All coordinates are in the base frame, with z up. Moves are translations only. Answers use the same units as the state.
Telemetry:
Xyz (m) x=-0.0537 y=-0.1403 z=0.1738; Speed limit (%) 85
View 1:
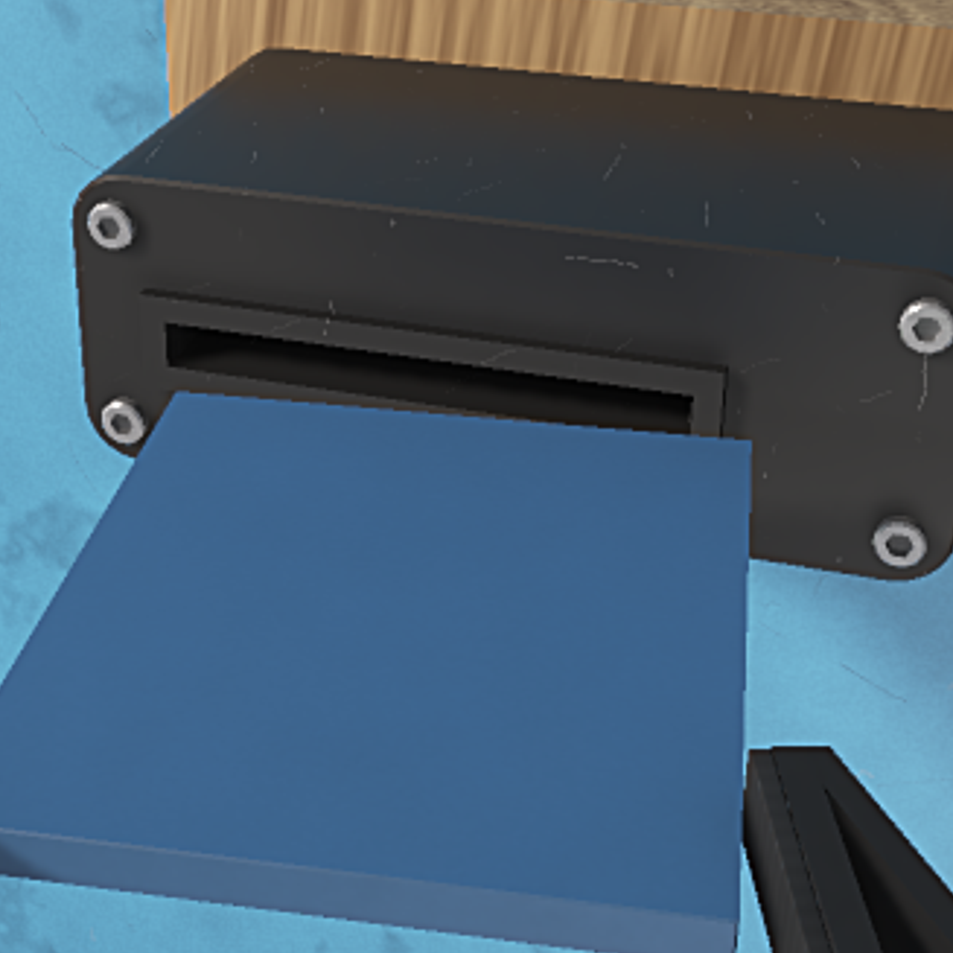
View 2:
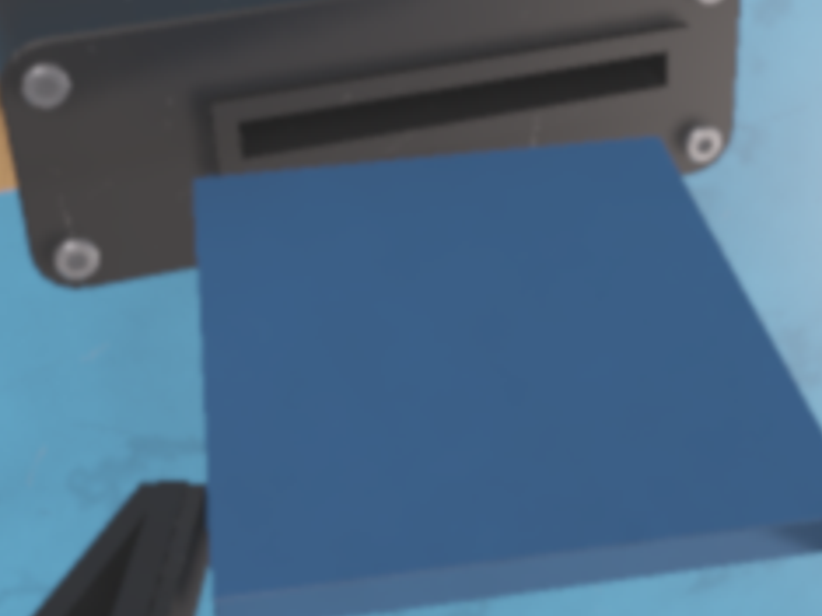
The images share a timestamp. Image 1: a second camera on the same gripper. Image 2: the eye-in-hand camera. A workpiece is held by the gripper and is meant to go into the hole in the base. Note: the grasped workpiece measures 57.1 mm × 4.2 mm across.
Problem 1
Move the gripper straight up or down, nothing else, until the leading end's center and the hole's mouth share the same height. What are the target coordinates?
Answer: x=-0.0537 y=-0.1403 z=0.1604
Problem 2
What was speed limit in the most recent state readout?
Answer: 85%
